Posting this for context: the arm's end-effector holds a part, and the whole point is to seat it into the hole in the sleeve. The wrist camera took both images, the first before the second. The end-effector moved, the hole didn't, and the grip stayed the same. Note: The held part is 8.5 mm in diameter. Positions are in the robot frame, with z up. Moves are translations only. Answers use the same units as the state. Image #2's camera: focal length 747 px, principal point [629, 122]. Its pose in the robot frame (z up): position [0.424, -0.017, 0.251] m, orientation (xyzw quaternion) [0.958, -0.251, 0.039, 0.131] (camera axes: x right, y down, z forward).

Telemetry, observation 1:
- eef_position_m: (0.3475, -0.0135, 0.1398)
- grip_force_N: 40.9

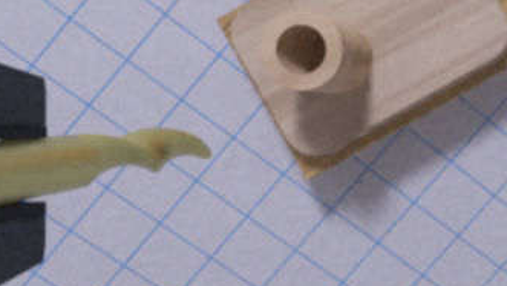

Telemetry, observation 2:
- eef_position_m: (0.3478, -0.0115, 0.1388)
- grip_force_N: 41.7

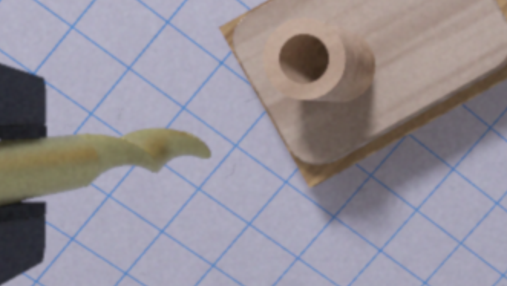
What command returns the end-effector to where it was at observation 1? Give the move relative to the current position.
(-0.0003, -0.0020, 0.0010)
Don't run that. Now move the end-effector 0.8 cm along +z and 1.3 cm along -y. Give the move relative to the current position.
(0.0000, -0.0130, 0.0080)
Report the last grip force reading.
41.7 N
